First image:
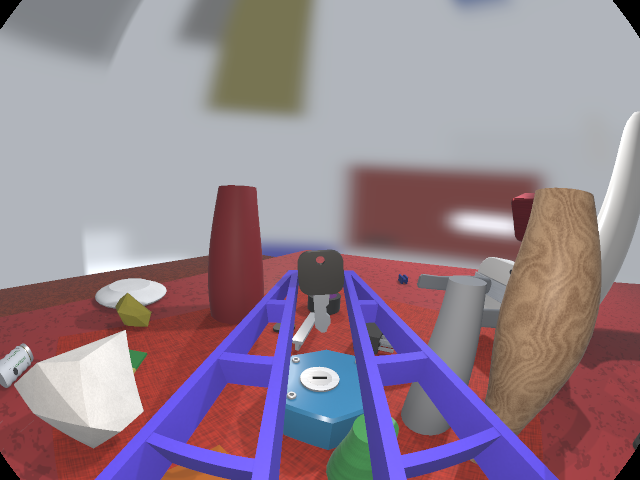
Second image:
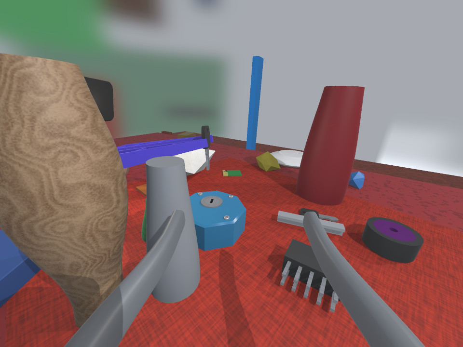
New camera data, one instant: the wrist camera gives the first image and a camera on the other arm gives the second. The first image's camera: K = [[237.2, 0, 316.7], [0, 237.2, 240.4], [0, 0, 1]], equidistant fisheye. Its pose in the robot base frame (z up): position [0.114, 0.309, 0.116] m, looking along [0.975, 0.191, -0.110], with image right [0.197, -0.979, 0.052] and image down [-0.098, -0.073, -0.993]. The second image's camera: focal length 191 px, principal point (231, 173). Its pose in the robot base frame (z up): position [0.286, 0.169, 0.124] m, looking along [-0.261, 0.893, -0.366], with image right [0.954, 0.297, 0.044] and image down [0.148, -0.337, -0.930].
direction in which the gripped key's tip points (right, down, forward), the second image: [0.03, 0.96, 0.26]
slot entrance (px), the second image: (211, 201)
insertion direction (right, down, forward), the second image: [-0.04, 0.93, 0.37]
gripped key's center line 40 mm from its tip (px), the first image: (319, 251)
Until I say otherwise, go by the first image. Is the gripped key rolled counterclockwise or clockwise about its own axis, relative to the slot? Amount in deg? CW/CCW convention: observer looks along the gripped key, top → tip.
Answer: Hard to tell from this view: probably between 11° clockwise and 18° counterclockwise. A closer look or another angle would help.
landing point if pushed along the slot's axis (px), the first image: (319, 381)
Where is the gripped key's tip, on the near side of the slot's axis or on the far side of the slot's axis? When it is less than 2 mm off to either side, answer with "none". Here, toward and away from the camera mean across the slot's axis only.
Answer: near side
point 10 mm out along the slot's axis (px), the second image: (211, 192)
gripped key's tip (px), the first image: (323, 331)
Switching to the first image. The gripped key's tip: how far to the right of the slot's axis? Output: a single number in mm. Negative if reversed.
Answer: 0.2
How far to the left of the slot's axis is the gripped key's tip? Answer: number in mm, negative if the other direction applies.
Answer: -0.2
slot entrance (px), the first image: (319, 377)
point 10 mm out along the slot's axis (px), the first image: (320, 364)
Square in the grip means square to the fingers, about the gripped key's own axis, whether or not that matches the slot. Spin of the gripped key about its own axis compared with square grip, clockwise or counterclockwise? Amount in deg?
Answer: Can't tell exactly from this view: somewhere between 22° clockwise and 6° counterclockwise. I'd look again from closer, or from another side.
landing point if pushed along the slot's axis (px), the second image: (208, 200)
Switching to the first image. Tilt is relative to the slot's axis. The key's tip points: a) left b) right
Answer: b
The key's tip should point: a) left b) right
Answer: a
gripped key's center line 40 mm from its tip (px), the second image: (205, 126)
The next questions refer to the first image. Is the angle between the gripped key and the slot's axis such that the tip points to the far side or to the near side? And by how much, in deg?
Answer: far side, 5°
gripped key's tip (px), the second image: (208, 169)
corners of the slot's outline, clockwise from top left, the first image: (312, 376), (327, 376), (327, 379), (312, 378)
